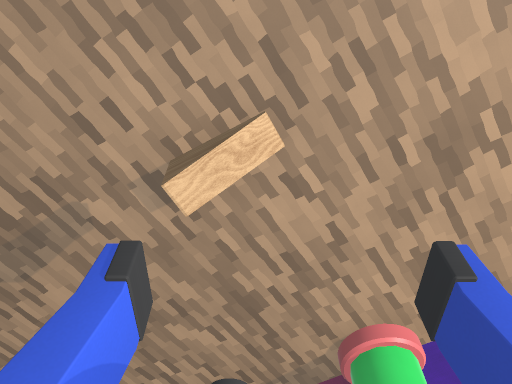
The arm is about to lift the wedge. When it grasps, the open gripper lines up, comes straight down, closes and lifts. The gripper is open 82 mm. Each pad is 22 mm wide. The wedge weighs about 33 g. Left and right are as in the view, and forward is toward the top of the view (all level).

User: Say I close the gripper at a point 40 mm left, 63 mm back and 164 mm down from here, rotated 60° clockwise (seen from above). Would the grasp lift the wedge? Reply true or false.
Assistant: true
